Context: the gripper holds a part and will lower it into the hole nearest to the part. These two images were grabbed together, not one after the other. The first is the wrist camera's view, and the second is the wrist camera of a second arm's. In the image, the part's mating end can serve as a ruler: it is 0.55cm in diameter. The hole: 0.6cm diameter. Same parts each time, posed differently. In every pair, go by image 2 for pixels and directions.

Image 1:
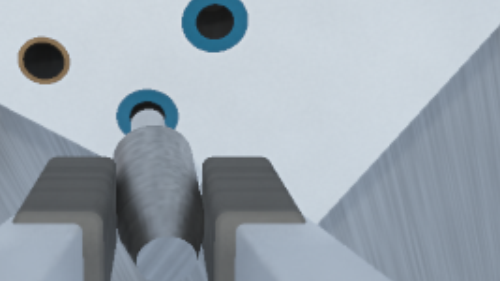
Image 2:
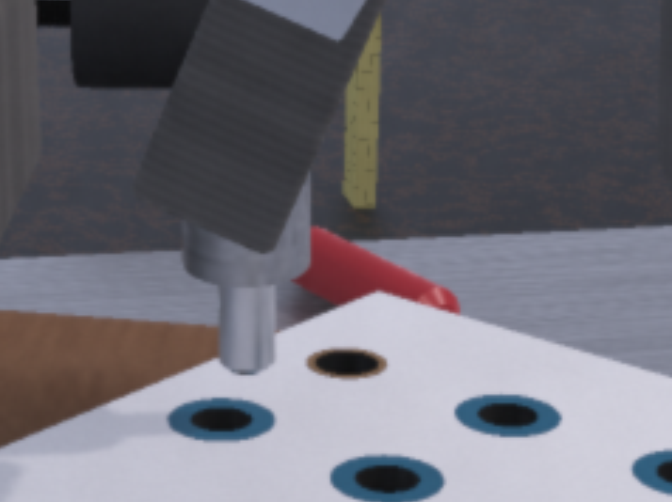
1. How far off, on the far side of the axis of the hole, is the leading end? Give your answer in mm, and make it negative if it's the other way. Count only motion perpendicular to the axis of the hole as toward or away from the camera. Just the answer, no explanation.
0
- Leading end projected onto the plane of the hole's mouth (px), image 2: [246, 421]

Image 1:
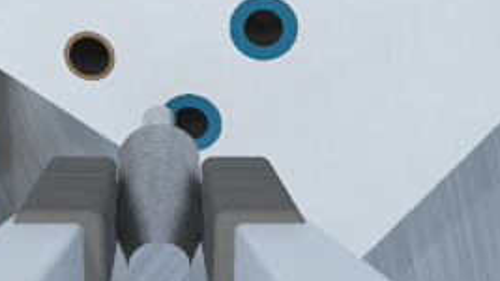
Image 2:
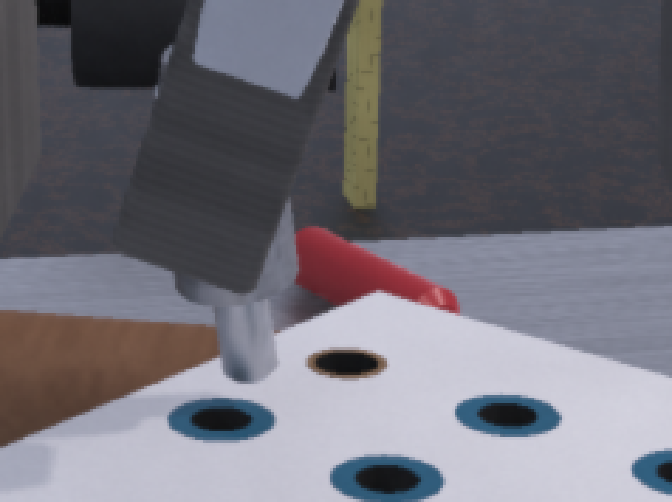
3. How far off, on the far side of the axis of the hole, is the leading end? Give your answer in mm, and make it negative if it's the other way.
4
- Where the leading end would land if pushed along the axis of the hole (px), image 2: [250, 402]

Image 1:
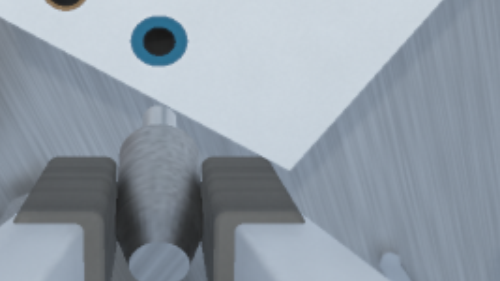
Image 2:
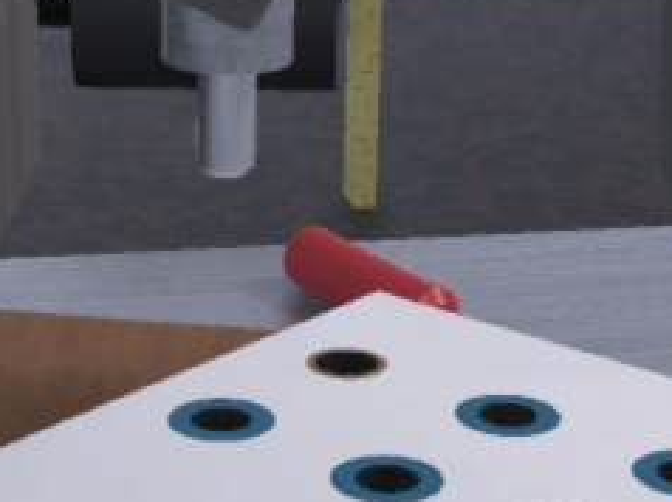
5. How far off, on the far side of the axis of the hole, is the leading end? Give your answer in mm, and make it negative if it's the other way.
0
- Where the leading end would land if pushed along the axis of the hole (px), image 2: [221, 419]

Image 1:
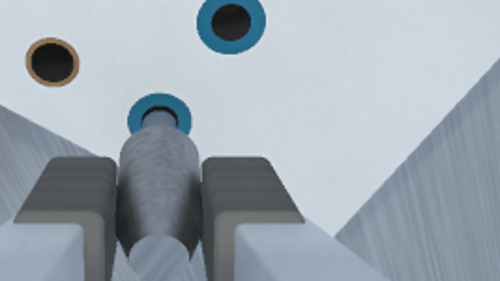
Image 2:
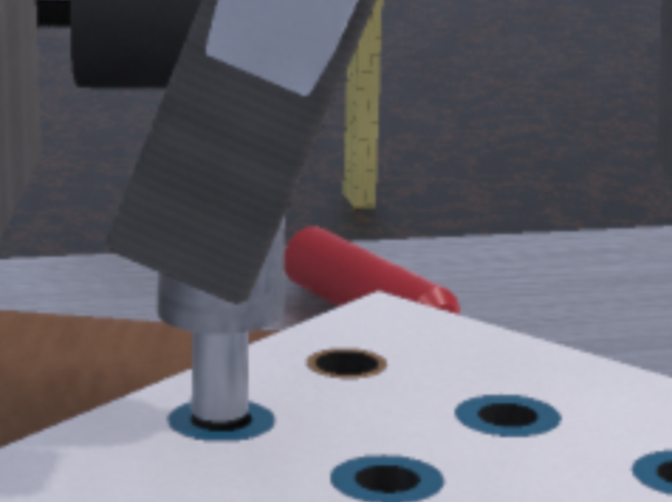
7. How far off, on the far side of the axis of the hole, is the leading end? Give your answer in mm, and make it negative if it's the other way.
0
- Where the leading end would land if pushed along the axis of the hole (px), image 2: [219, 419]

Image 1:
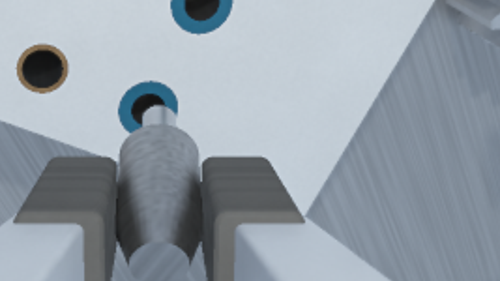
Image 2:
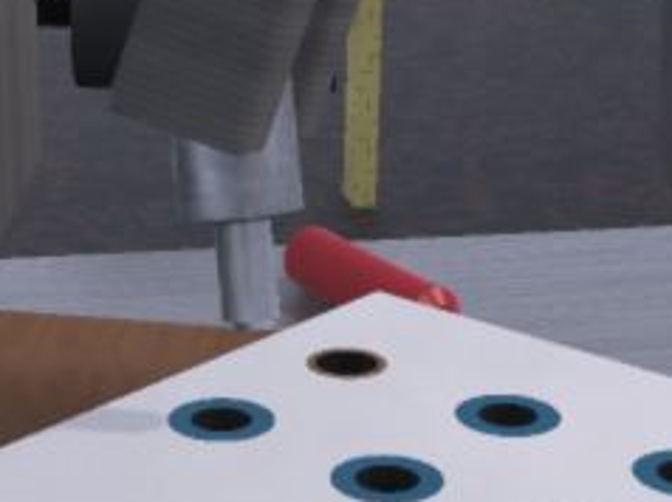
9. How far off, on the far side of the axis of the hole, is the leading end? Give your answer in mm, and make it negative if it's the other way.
-1
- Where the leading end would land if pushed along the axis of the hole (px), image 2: [249, 422]
